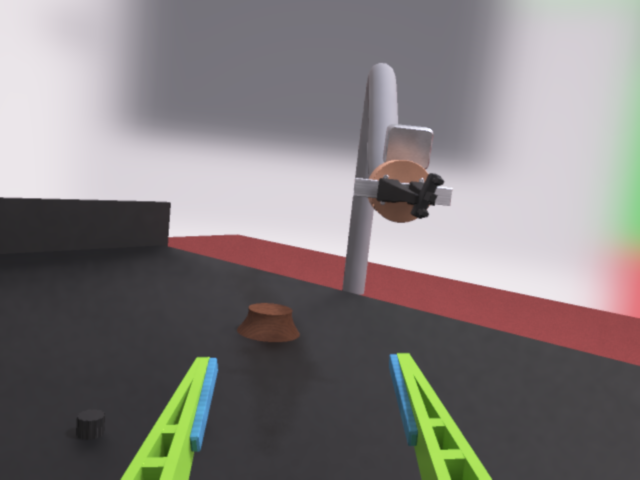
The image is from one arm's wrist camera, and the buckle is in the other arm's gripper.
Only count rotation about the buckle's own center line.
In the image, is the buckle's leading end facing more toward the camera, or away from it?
Toward
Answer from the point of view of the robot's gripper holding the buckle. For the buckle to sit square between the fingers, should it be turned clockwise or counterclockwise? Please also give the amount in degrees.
18° clockwise
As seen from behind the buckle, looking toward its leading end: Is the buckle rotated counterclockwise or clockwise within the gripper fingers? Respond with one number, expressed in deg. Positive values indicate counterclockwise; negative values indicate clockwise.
18
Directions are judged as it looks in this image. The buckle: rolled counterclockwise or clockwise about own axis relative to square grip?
Clockwise
